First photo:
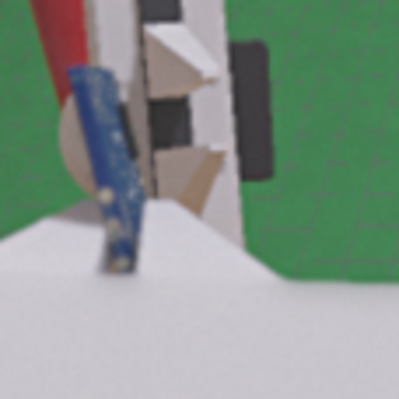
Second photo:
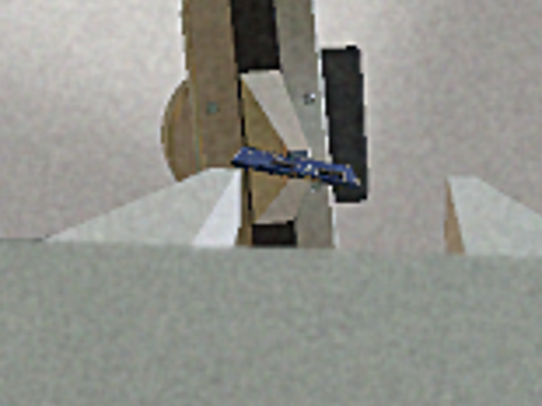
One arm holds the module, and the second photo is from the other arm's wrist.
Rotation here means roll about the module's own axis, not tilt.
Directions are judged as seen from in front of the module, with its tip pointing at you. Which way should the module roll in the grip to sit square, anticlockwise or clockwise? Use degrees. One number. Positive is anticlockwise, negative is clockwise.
+16

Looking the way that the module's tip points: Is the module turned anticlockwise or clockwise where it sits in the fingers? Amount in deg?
Anticlockwise, 16 degrees

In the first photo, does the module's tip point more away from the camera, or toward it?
Away

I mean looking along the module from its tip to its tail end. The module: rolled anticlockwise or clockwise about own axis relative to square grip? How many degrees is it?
Clockwise, 16 degrees

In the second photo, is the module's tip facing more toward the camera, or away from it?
Toward

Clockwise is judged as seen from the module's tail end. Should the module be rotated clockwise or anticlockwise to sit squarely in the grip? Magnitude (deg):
Clockwise, 16 degrees
